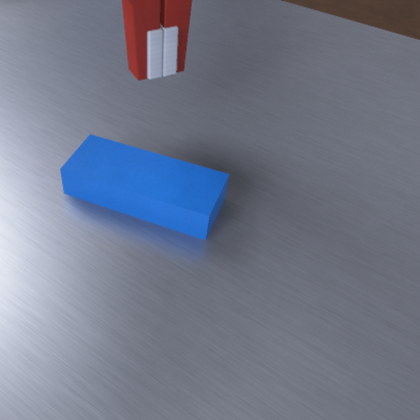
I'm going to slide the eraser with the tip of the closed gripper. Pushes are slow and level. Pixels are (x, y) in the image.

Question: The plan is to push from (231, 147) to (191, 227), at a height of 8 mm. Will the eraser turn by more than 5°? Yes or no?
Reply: Yes
